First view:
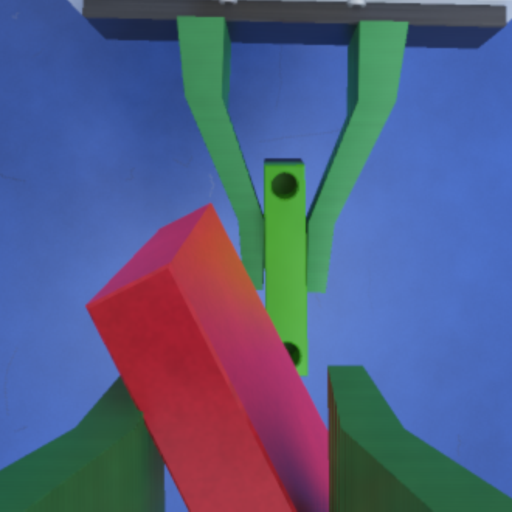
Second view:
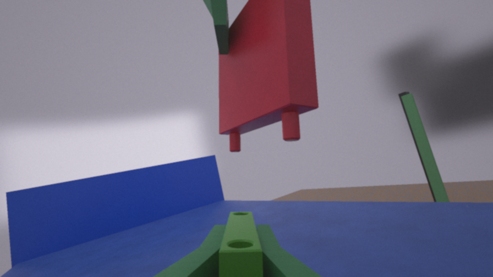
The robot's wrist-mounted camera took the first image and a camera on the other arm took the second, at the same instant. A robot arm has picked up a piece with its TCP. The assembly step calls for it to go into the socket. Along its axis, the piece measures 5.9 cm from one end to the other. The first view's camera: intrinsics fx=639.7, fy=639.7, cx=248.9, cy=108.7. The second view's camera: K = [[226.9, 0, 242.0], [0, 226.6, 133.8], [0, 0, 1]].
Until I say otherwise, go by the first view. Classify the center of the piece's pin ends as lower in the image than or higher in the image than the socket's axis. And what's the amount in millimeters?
Lower, 5.2 mm

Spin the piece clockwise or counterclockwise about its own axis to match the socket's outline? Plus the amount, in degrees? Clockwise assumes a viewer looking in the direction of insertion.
Clockwise, 26 deg

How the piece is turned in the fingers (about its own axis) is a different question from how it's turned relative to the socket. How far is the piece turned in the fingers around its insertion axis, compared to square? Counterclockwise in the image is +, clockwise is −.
26°

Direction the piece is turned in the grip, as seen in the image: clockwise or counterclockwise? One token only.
counterclockwise
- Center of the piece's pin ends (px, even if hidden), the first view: x=253, y=329
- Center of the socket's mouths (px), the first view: x=285, y=270
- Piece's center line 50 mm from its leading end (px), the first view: x=242, y=464
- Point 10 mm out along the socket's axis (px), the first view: x=286, y=281
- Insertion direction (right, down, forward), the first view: [0.03, 0.01, 1.00]
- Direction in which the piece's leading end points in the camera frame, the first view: [0.03, 0.01, 1.00]
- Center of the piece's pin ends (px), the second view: x=257, y=147
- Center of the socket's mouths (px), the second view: x=240, y=224
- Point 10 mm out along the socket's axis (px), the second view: x=240, y=195
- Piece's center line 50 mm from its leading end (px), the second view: x=253, y=31
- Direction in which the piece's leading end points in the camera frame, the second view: [0.02, 0.99, -0.16]
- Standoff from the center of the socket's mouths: 27.6 mm
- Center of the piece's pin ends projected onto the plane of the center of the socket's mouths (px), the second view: x=260, y=220
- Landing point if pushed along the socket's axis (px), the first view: x=256, y=291
